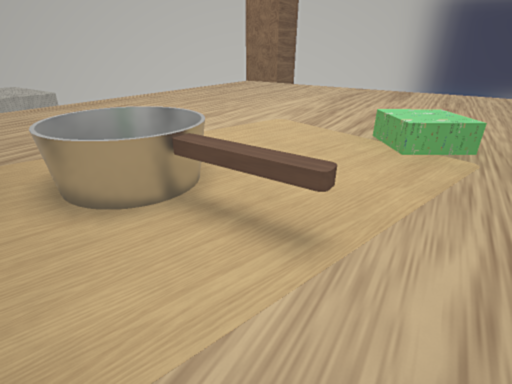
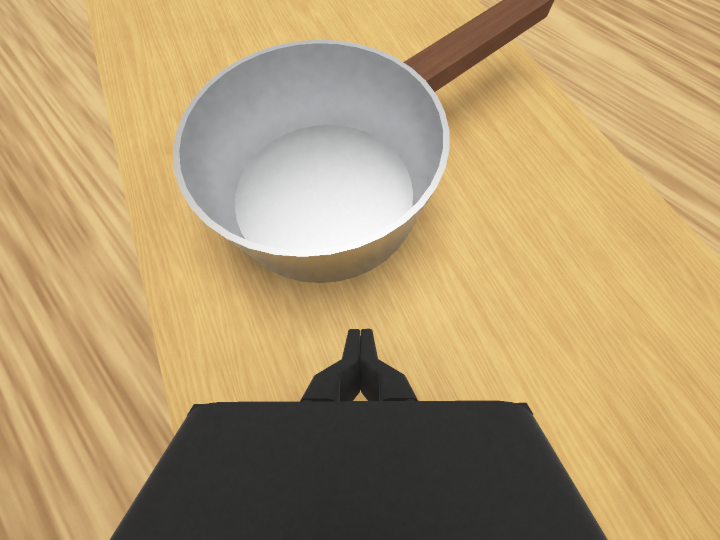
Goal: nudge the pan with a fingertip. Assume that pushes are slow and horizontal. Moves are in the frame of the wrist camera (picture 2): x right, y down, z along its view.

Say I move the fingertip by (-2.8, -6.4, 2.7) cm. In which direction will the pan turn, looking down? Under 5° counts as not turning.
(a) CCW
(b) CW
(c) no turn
b

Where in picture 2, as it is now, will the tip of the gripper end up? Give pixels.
(311, 223)
